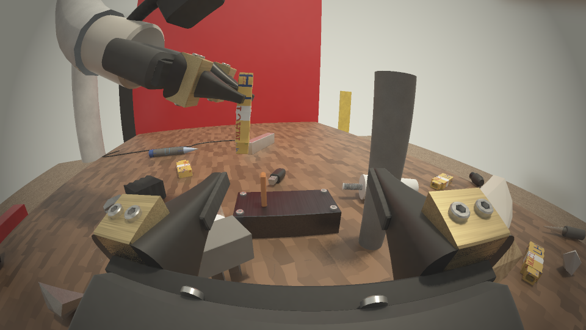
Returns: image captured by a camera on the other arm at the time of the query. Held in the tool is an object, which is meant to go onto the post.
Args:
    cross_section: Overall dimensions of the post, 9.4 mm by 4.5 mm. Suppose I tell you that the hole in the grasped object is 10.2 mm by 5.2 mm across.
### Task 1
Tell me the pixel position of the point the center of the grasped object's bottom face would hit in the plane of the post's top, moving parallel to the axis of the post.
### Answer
[243, 174]

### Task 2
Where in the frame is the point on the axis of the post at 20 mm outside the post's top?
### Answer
[262, 149]

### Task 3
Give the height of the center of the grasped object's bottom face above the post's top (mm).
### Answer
18.2

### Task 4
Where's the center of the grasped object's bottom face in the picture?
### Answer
[242, 151]

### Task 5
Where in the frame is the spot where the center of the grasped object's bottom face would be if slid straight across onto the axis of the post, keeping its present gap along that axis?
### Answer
[262, 151]

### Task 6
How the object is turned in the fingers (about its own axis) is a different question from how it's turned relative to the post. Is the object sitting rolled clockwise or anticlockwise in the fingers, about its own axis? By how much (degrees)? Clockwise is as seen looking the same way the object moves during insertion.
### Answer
13° anticlockwise

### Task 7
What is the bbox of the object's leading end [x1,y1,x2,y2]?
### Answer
[235, 149, 248, 154]

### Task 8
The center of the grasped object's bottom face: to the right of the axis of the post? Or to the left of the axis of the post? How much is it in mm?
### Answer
15.4 mm left

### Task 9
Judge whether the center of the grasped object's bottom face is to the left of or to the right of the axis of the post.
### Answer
left

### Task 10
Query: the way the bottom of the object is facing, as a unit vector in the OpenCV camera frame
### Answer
[-0.09, 0.96, 0.28]

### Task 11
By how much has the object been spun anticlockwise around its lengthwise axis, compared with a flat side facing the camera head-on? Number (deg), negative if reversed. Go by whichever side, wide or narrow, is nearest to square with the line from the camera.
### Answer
-2

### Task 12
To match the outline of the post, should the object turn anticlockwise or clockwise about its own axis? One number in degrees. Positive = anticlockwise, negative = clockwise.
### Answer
-3

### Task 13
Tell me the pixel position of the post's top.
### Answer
[263, 173]

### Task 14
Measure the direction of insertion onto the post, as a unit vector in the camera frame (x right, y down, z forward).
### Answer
[-0.03, 0.94, 0.34]
